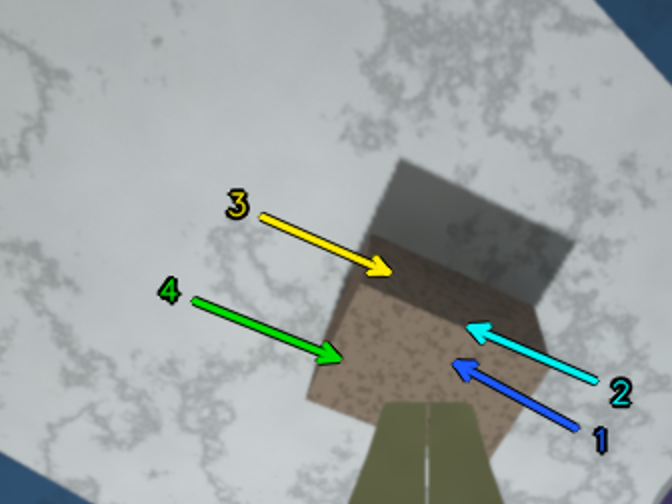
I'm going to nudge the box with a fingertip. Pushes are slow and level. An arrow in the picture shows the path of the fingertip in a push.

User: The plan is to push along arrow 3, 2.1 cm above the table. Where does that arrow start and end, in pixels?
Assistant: From (262, 217) to (387, 272)

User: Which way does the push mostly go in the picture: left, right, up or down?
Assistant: right

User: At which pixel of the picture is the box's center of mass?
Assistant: (427, 350)

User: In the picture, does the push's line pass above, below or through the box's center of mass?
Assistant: Above it

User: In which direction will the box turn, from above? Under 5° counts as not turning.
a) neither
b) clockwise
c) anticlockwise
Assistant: b
